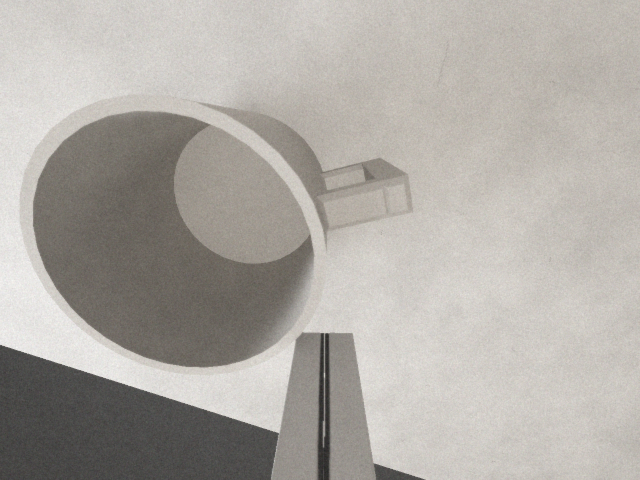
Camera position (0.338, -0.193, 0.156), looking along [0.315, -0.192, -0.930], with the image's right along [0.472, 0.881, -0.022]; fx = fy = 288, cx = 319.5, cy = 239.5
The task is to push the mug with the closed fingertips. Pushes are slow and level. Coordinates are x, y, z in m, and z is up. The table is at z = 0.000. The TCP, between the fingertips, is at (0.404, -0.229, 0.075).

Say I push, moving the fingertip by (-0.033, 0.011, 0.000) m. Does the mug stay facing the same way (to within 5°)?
No

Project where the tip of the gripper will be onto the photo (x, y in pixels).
(305, 266)

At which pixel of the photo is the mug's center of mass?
(242, 210)

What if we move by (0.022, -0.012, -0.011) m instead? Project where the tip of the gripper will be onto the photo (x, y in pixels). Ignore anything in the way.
(323, 379)

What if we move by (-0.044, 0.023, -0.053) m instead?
(324, 184)
